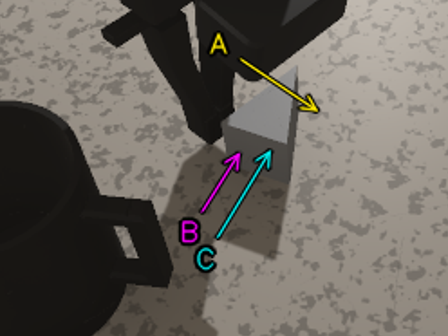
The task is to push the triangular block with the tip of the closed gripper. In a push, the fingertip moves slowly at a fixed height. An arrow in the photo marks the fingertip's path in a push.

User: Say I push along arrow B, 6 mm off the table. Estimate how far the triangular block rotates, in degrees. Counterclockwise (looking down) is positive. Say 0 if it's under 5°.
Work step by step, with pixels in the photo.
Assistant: The push goes from (202, 211) to (238, 154).
In the photo, it goes mostly up.
The center of mass is at (270, 130). Projected to the push's height, it's at (272, 144).
The push's line passes left of the center of mass.
Pushing up, left of the center of mass, turns it clockwise.
Answer: -27
